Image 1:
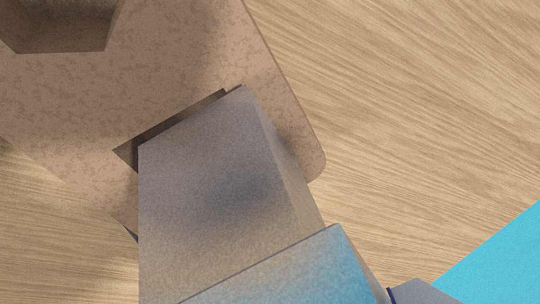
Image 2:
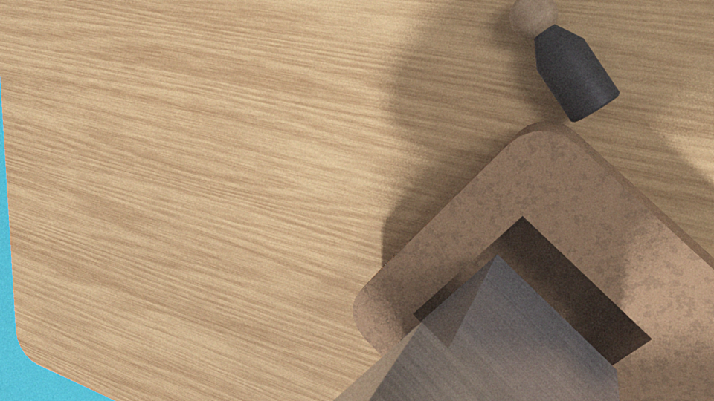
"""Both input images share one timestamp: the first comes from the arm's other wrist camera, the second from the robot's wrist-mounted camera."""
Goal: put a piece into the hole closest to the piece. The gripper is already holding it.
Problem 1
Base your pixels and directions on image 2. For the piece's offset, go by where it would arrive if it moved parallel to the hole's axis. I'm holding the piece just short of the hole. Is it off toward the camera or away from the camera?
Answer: It's off away from the camera.
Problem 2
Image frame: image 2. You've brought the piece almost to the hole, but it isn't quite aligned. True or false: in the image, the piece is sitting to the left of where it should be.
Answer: True
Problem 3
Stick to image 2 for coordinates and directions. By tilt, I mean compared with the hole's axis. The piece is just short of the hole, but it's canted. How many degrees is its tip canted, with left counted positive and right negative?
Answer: -2°
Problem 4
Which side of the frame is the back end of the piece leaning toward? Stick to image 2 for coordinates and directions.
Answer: Left
